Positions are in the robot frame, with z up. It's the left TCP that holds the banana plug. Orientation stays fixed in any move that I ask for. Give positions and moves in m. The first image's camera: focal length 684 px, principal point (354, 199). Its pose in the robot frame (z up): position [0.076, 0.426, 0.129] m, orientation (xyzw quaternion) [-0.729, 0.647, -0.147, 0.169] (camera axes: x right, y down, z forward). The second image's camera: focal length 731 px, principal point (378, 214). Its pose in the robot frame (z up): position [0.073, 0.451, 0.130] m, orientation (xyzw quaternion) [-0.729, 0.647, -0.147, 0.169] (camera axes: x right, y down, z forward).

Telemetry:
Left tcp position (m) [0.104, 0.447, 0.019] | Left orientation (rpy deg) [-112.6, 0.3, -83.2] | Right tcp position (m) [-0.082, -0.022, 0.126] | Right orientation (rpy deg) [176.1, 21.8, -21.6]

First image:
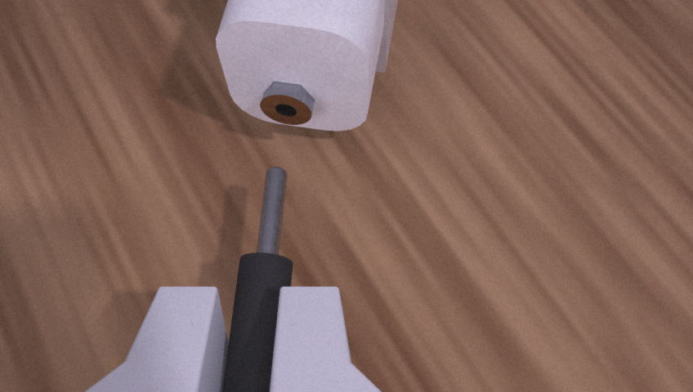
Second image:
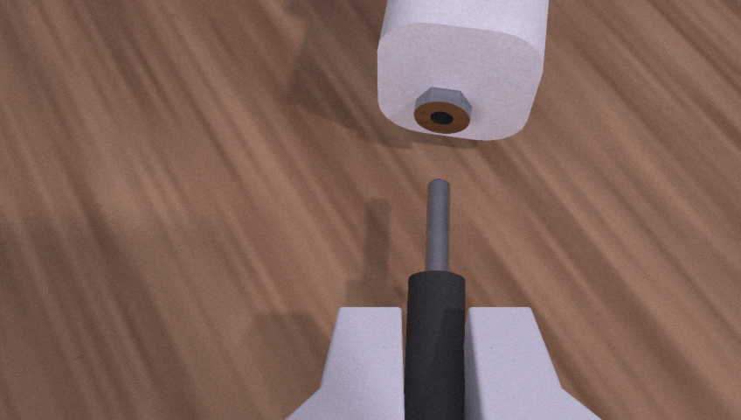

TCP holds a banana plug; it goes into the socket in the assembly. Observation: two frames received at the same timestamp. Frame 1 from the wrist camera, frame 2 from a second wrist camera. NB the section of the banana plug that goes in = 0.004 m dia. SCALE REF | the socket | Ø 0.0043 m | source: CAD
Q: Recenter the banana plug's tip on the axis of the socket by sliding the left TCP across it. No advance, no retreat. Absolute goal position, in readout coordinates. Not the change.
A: [0.104, 0.448, 0.019]

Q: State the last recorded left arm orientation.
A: [-112.6, 0.3, -83.2]

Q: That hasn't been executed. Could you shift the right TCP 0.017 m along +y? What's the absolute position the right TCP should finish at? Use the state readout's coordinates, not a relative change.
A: [-0.082, -0.005, 0.126]
